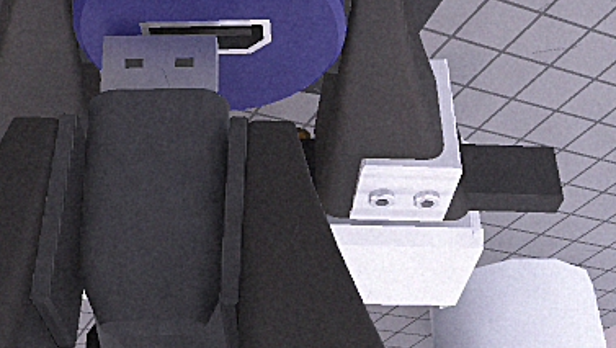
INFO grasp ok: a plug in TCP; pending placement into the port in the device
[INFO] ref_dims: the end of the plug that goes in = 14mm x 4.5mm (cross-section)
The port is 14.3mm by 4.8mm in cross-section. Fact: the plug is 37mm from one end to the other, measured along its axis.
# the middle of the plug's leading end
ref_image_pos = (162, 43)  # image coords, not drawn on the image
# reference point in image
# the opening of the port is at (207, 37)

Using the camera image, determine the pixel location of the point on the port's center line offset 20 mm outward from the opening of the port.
(203, 173)
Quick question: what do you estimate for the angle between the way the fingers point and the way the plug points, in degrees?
7 degrees
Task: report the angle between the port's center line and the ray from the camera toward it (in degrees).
52 degrees
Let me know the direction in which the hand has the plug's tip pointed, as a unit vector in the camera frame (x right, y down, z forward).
[-0.04, -0.92, 0.39]
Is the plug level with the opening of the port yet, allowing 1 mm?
Yes
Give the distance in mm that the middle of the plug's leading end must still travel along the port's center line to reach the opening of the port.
0.7 mm
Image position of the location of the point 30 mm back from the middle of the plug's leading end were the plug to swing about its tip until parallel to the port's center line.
(150, 256)
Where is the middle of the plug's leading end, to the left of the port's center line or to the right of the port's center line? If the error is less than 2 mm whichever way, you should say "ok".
Left
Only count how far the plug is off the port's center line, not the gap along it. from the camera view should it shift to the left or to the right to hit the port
to the right
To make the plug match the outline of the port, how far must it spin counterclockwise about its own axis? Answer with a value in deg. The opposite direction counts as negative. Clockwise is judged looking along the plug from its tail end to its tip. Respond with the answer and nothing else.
1
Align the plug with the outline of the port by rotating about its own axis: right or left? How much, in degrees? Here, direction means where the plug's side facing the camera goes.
Left, 1 degree
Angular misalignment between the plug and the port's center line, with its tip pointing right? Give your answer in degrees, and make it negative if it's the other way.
-1
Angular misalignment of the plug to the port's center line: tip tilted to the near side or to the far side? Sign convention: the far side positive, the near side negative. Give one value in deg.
-6
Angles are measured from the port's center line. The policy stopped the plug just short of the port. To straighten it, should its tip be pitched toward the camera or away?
Its tip should be pitched away from the camera.
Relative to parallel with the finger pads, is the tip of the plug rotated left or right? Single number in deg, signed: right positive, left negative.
-2
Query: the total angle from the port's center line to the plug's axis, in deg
6 degrees
